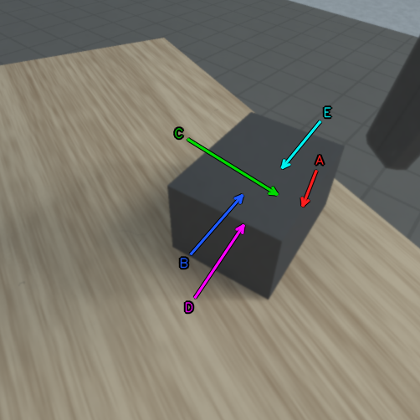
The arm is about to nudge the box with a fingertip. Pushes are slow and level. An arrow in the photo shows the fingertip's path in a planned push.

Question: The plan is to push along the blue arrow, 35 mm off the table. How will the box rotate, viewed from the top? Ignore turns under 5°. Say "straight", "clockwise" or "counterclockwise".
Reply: straight
